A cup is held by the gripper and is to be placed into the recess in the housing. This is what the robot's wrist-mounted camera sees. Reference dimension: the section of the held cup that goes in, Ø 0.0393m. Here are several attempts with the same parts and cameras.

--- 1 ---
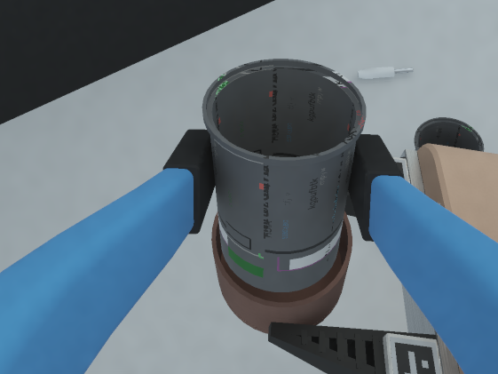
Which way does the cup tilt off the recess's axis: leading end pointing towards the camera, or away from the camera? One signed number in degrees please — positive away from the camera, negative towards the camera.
-11.2

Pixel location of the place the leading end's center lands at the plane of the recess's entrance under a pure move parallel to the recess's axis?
[279, 245]

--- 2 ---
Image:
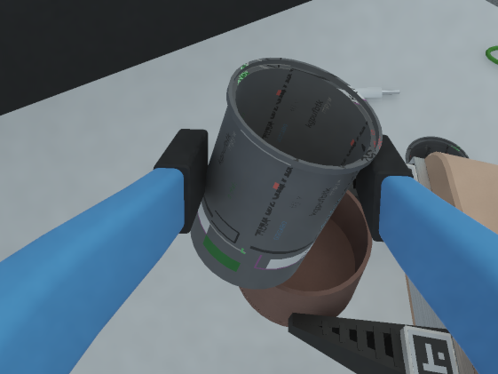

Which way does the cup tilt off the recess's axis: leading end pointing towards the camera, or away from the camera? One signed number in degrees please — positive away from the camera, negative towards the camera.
-9.5

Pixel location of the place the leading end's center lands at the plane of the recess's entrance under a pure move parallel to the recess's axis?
[246, 246]
